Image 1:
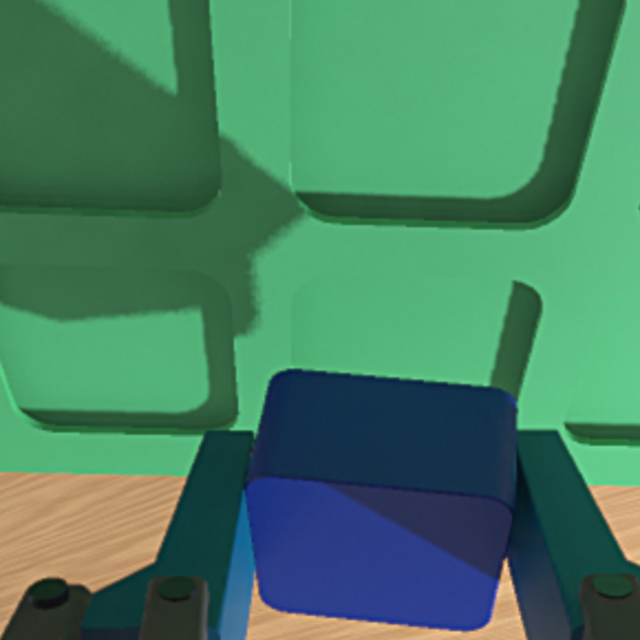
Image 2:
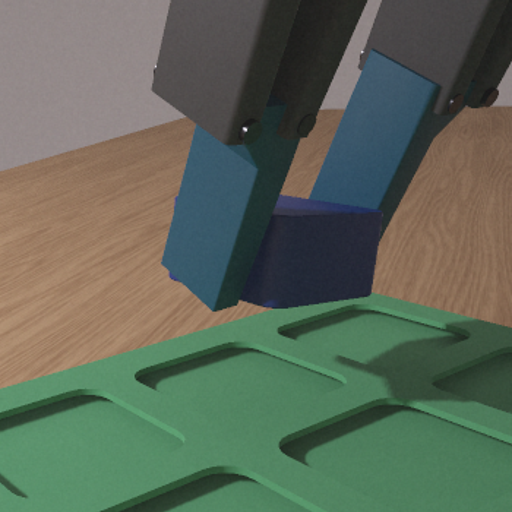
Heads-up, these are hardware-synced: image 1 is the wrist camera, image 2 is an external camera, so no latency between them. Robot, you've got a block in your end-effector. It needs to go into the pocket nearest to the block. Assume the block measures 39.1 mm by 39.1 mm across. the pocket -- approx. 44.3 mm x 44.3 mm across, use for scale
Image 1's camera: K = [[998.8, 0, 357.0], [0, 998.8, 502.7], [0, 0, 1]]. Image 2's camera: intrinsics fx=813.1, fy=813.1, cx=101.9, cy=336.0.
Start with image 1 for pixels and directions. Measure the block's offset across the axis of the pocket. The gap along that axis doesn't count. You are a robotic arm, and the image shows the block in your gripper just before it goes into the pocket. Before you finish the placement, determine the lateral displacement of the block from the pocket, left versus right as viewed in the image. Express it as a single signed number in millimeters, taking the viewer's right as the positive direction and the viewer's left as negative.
-4.3 mm
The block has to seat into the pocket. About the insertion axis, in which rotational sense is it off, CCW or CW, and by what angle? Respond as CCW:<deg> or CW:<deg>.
CCW:3
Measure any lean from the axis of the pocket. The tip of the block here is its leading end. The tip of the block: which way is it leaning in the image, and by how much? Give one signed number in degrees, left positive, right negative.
-7°
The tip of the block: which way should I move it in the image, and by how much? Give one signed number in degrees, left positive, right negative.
7°
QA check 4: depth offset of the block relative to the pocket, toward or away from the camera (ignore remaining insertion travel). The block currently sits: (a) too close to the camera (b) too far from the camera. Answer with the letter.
a
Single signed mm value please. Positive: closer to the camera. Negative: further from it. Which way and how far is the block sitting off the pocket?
6.3
